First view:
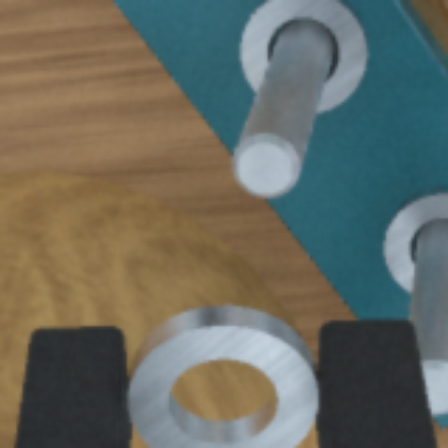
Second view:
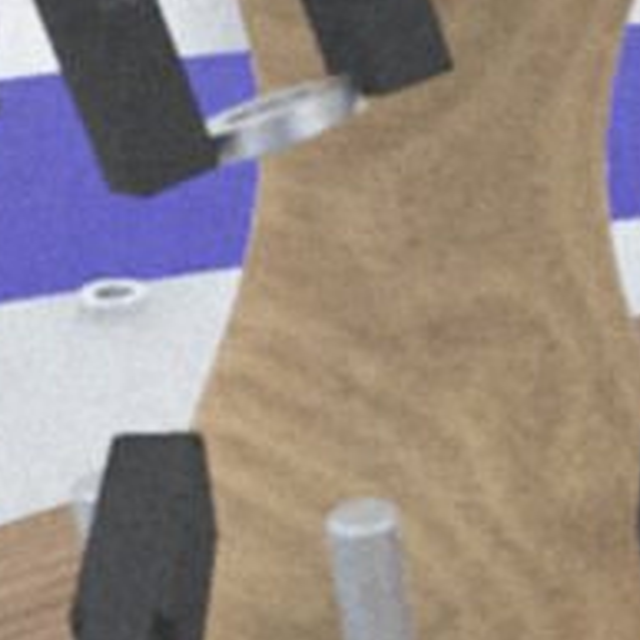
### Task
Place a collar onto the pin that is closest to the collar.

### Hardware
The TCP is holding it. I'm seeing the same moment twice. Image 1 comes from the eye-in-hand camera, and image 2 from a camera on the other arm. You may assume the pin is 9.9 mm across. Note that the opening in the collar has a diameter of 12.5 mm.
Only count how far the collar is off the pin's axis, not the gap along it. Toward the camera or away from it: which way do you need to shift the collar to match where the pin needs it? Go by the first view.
Toward
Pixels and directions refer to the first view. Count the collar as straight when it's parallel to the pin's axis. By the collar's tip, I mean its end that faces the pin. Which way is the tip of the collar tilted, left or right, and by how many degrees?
Left, 12 degrees
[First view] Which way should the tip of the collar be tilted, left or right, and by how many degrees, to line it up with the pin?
Right, 12 degrees
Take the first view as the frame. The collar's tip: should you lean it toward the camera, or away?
away
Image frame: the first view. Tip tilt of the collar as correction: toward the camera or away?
As correction, the tip should be tilted 4° away from the camera.
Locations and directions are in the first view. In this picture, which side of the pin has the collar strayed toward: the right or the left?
It has strayed toward the right.
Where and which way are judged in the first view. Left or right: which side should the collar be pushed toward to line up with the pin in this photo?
left
